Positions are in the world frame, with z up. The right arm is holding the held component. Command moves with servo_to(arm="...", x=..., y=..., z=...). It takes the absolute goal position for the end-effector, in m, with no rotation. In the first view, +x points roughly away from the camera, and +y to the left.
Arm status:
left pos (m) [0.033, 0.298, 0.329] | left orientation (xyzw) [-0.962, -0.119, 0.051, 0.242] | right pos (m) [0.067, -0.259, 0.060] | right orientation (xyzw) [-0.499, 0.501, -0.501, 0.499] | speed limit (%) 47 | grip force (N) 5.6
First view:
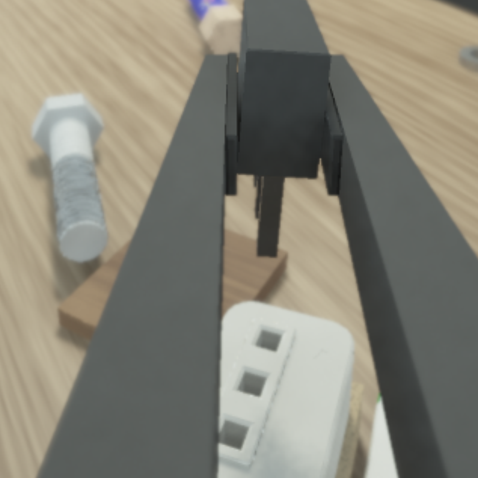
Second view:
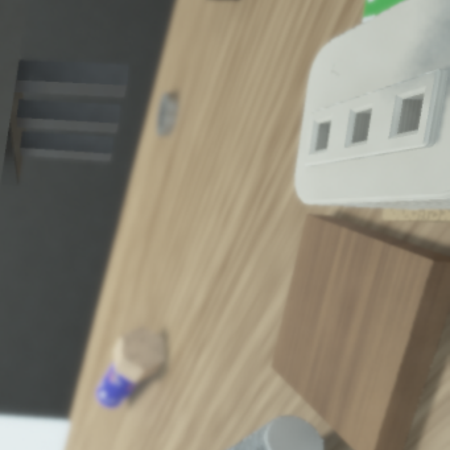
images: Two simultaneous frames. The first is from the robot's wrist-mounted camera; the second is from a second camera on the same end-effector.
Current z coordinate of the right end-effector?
0.060 m
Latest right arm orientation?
[-0.499, 0.501, -0.501, 0.499]
